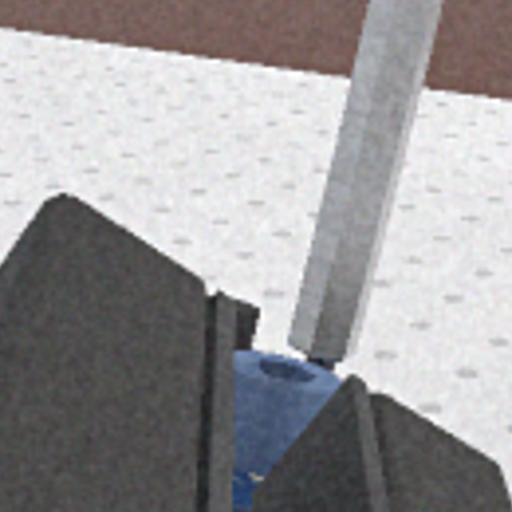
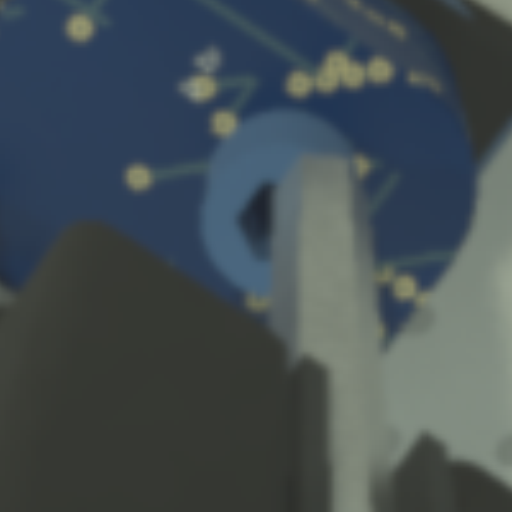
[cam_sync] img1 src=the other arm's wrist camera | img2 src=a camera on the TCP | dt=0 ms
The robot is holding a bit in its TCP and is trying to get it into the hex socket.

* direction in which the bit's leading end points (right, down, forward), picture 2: [0.00, -0.21, 0.98]
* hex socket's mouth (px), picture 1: (283, 370)
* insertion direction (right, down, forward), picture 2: [0.00, -0.21, 0.98]

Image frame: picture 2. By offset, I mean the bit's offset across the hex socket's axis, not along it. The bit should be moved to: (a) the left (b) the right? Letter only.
a
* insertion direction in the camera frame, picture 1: [-0.23, 0.97, 0.02]
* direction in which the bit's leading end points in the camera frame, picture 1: [-0.23, 0.97, 0.02]
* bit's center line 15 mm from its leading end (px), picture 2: (322, 271)
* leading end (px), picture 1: (320, 352)
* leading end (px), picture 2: (321, 192)
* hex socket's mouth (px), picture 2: (282, 223)

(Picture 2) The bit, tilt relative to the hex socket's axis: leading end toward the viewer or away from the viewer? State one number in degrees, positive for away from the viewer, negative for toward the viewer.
0.0
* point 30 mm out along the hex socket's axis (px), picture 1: (361, 56)
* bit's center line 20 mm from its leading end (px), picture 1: (373, 138)
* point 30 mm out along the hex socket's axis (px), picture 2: (276, 403)

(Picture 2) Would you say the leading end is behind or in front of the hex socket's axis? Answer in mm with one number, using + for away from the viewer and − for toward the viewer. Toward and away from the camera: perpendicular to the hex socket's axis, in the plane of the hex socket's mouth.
-3.5

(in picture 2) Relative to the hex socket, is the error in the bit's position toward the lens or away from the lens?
Toward the lens
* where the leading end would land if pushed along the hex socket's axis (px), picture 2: (320, 177)
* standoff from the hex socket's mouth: 3.4 mm
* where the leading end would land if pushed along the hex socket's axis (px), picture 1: (311, 387)
